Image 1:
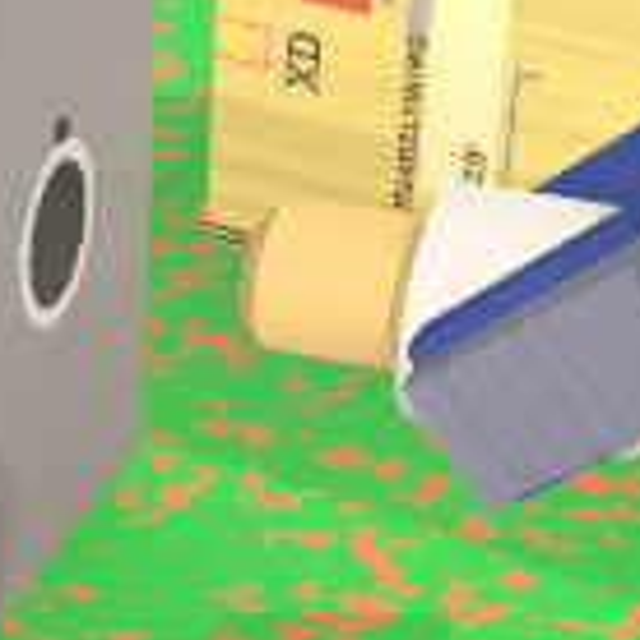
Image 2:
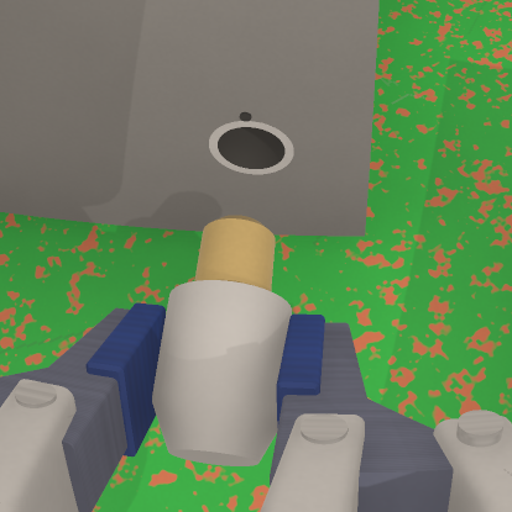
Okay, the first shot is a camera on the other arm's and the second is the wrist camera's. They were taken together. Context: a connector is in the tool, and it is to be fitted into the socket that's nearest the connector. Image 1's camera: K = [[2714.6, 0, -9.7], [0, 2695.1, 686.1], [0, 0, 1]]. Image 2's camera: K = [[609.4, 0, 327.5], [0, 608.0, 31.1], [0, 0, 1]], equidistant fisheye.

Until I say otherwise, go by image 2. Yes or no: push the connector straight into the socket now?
Yes. It's lined up and straight, so slide it straight in.
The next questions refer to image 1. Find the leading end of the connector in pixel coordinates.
[256, 268]
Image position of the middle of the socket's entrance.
[57, 234]
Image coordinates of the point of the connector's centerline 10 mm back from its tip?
[381, 290]
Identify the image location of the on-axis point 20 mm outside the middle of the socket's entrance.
[298, 276]
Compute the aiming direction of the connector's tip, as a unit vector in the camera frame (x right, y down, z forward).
[-0.92, -0.22, 0.33]
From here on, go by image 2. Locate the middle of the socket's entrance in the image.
[251, 149]
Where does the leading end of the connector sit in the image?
[240, 228]
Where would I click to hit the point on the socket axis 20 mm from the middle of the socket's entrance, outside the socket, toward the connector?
[238, 246]
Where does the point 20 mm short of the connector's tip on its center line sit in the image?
[226, 343]
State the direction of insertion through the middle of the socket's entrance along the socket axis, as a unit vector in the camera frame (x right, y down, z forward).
[0.02, -0.65, 0.76]
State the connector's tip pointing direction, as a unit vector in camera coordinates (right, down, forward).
[0.02, -0.65, 0.76]
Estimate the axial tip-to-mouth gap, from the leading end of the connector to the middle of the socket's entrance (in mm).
16.6
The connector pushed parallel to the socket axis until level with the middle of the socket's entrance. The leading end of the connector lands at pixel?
[250, 148]
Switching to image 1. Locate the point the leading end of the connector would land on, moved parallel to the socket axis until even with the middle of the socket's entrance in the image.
[57, 233]
